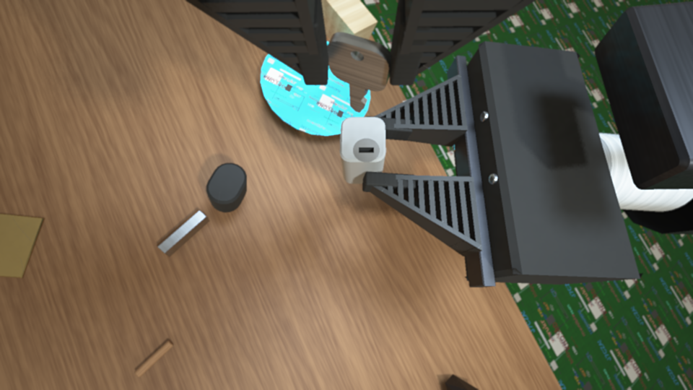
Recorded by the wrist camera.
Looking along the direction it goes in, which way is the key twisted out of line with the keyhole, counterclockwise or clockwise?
It's twisted 19.7° clockwise out of line.

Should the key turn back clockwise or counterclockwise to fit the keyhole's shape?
counterclockwise

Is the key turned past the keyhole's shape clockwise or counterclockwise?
clockwise

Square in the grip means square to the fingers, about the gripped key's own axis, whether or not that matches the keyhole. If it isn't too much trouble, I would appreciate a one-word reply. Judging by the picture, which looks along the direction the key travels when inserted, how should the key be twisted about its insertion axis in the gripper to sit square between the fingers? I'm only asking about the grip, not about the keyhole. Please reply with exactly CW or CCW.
CCW

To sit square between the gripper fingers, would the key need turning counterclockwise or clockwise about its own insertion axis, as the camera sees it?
Counterclockwise

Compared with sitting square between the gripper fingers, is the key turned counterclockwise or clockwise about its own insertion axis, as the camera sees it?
Clockwise

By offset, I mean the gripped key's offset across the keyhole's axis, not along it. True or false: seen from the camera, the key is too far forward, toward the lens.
False

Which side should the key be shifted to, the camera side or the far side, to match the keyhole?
The camera side, 6 mm.

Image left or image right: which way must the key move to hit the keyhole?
Image right

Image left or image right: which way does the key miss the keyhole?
Image left

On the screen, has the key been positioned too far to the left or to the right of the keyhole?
It has been positioned too far to the left.

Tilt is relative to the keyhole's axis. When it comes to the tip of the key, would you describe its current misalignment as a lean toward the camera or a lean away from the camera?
Away

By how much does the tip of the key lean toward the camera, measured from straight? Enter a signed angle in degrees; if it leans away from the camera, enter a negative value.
-6.8°
